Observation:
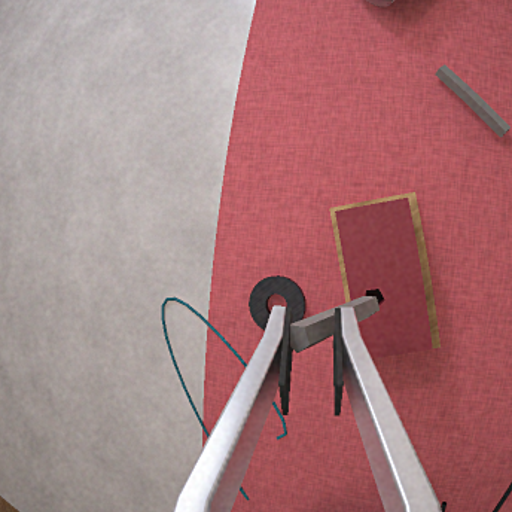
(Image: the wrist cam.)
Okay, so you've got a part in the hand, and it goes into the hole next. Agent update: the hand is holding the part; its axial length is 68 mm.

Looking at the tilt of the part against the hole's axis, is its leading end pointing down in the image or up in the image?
Up
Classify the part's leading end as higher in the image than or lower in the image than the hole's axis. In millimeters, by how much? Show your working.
Leading end at x=370, y=305, hole at x=373, y=298
Gap along the axis ≈ 33.0 mm
Pushed straight in, it lands at x=373, y=298
Its miss has a component of 0.4 px down in the image
Scale that way ≈ 1.61 px/mm
Offset = 0.4 / 1.61 = 0.2 mm
Answer: 0.2 mm lower
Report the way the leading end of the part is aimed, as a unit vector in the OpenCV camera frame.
[0.54, -0.10, 0.84]
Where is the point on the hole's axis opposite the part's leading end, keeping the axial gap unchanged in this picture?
x=370, y=305
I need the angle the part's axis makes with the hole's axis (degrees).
20
